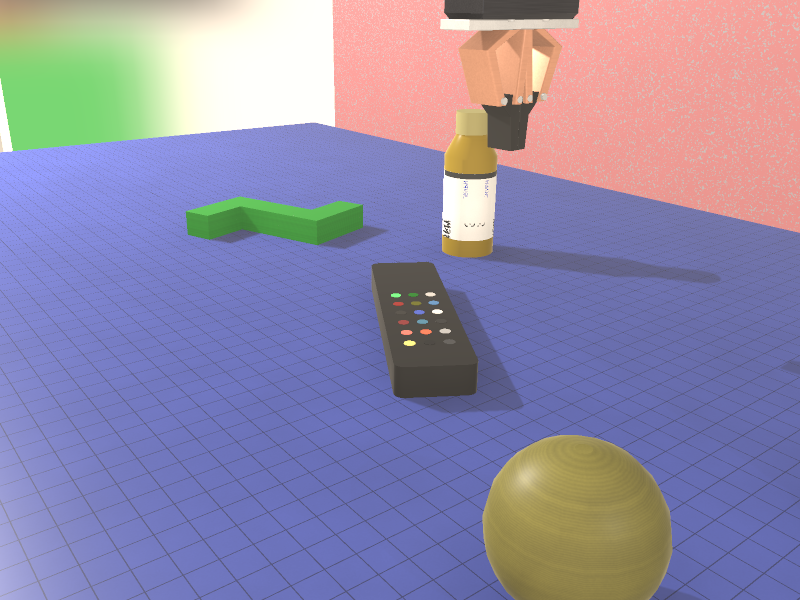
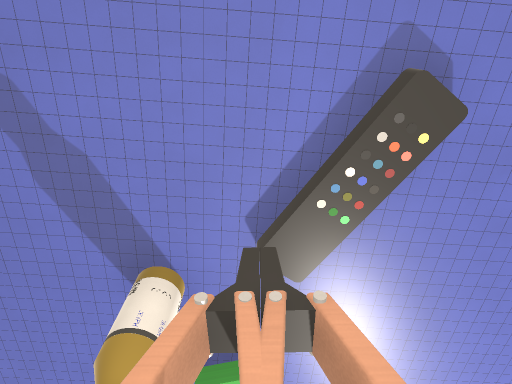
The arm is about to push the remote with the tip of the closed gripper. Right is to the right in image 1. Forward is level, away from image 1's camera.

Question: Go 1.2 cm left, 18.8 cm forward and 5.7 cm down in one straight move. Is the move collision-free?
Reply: No
